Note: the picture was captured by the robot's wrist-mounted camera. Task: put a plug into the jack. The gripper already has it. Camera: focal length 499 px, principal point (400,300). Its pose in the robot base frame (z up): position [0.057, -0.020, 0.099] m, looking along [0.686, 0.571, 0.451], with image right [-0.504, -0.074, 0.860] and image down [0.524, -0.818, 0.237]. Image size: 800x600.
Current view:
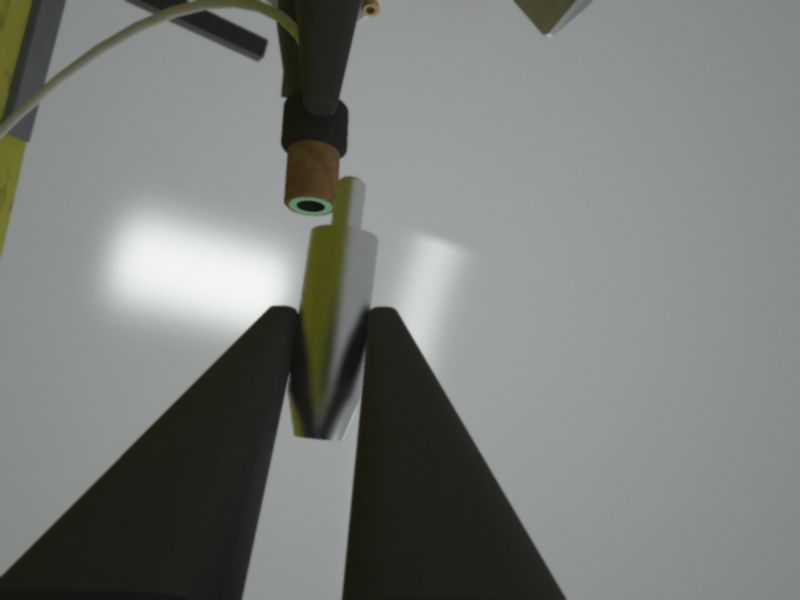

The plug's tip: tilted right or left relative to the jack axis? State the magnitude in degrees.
5° right

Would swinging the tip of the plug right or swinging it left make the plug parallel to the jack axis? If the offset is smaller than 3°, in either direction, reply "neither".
Left

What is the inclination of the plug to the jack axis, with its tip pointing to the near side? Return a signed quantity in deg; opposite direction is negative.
1

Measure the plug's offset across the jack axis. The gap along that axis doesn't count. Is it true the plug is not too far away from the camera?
Yes

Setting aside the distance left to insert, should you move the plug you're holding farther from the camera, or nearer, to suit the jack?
Farther

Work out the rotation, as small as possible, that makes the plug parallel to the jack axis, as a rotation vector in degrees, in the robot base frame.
[-4, -2, -3]

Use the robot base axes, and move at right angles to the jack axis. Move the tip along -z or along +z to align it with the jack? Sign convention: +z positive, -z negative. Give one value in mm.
-2.3

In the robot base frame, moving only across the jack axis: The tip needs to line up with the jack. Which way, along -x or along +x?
+x

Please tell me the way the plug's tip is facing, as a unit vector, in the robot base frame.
[-0.41, 0.91, -0.05]

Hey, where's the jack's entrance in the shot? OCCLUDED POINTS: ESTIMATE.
(310,206)

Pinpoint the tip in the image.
(351,181)

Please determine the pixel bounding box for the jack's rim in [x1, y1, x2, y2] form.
[296, 200, 325, 211]

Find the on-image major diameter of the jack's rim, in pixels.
29

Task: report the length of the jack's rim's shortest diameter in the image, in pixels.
11

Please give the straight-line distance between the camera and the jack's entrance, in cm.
10.7 cm

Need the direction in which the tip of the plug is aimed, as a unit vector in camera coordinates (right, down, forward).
[0.10, -0.97, 0.22]

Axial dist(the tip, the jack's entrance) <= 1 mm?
Yes

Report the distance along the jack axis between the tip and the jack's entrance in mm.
0.3 mm

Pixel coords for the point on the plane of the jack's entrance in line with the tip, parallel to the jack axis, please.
(352,179)
